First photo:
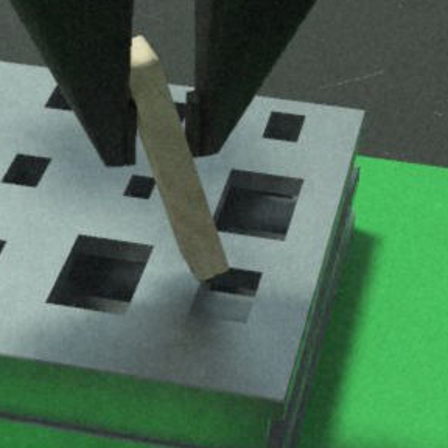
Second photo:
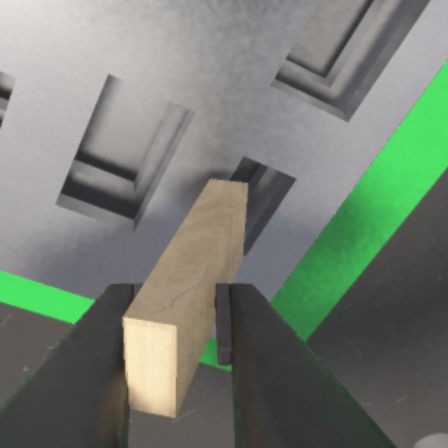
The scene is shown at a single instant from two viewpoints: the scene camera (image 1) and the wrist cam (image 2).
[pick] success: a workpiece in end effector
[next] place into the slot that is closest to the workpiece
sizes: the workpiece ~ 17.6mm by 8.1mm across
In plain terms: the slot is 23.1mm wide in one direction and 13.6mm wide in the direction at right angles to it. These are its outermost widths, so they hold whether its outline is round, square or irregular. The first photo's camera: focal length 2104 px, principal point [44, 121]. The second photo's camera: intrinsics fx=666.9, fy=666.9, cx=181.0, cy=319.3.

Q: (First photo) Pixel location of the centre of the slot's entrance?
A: [226, 293]
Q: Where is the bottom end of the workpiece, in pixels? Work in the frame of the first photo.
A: [205, 261]
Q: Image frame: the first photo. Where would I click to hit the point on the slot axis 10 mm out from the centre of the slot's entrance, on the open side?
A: [228, 256]
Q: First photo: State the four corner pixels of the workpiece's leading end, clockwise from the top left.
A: [183, 253], [210, 242], [227, 270], [199, 281]
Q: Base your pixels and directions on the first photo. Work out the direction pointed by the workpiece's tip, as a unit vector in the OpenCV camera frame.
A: [0.32, 0.87, 0.38]
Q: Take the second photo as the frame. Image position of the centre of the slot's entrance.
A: [244, 209]
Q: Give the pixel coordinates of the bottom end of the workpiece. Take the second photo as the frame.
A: [227, 218]
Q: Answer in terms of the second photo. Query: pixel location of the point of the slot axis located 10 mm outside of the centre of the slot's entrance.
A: [250, 234]
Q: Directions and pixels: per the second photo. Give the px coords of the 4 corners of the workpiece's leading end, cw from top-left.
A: [213, 180], [245, 184], [240, 253], [210, 249]
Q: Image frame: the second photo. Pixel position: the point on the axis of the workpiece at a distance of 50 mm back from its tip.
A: [159, 352]
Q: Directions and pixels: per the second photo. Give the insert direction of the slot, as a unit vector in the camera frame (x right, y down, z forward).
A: [-0.05, -0.67, 0.74]
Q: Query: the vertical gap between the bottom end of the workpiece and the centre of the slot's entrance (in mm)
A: 7.4 mm
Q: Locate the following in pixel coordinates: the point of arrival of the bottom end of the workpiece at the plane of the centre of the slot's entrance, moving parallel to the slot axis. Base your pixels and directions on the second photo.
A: [224, 199]
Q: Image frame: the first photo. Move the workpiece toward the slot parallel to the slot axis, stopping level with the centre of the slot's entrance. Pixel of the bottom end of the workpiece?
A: [203, 289]
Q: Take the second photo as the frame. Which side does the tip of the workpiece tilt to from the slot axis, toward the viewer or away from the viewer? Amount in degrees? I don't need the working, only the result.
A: Away, 12°
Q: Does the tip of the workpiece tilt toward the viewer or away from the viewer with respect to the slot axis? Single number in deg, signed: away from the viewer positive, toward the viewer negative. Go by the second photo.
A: 12
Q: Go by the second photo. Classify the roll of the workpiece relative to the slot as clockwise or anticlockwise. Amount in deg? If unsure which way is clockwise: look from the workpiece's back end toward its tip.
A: Anticlockwise, 26°
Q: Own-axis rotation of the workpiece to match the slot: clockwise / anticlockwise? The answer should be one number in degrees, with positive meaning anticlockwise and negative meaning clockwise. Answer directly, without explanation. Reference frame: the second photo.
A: -26
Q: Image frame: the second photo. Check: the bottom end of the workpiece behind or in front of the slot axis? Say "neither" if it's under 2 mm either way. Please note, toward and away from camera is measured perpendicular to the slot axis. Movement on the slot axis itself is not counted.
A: In front
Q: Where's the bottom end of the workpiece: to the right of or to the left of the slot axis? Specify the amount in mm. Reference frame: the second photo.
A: Left, 4.2 mm
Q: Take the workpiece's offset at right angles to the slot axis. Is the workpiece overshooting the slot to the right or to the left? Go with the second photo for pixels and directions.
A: left
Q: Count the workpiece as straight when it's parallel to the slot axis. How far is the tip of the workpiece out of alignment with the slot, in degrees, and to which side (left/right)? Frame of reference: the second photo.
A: 16 degrees, right
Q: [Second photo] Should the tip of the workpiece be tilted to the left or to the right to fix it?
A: The tip should be tilted to the left.
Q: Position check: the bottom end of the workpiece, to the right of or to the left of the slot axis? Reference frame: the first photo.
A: Left
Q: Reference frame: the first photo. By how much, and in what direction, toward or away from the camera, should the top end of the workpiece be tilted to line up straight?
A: 2° toward the camera
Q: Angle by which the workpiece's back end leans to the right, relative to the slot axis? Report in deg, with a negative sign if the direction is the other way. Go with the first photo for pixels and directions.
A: -20
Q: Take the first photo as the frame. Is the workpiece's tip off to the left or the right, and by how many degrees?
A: The right, 20°
